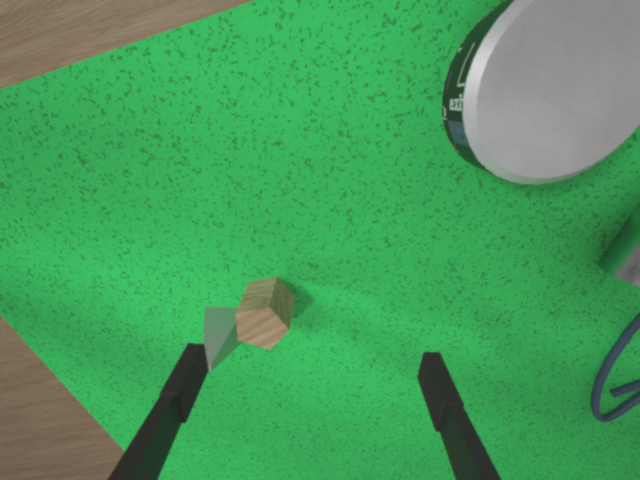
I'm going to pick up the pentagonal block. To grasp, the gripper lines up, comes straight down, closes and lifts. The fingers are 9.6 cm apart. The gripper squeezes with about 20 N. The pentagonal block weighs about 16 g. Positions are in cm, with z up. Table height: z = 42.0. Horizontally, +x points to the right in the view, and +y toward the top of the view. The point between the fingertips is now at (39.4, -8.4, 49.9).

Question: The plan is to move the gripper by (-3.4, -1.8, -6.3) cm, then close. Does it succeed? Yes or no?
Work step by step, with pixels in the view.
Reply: Open fingertips: (194, 302) and (337, 307)
Their height above the table: 1.7 cm
Way in: clear.
The fingers overlap it by 1.8 cm from their tips.
Width at the pads: 3.2 cm
Once gripped, the pads press on it head-on.
Weight: about 16 g
Center of mass: (265, 310), 0.4 cm horizontally from the middle of where it's gripped
The pads can hold that.
Answer: Yes

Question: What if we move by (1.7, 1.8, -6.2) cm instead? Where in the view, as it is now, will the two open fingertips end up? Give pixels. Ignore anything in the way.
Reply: (266, 256) and (422, 261)

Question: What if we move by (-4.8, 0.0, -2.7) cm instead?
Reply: (136, 317) and (315, 323)

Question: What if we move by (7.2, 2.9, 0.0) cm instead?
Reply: (372, 305) and (607, 313)
